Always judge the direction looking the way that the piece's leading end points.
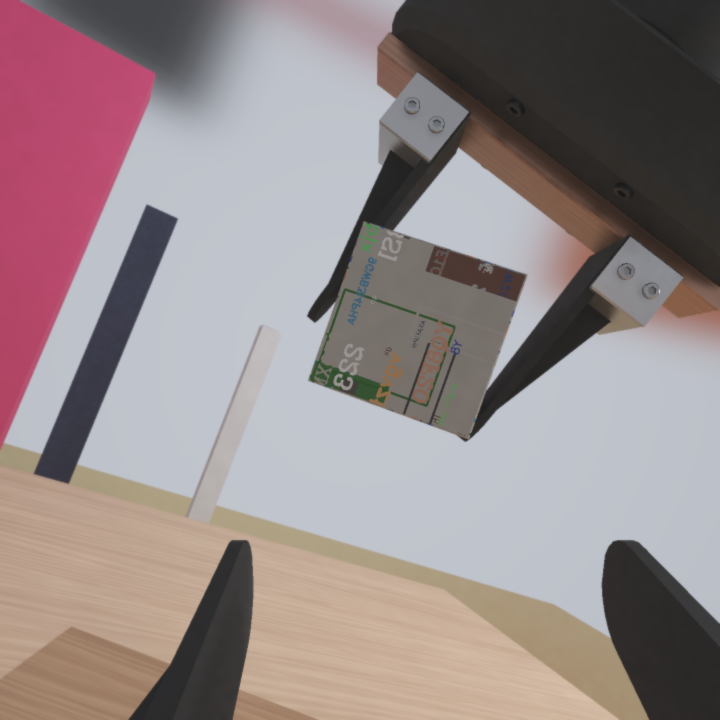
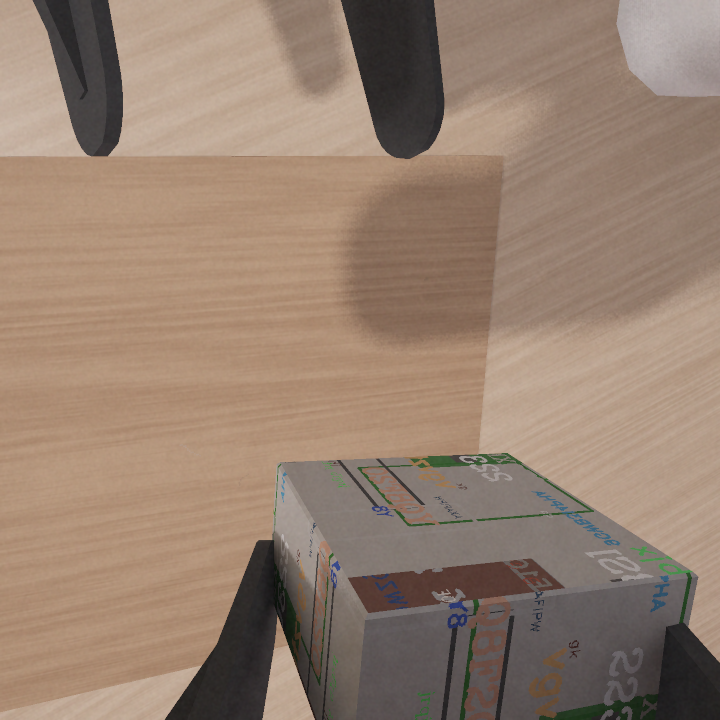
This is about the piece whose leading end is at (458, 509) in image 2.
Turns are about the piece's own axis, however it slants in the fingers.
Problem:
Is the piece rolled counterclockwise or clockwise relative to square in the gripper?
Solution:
Clockwise
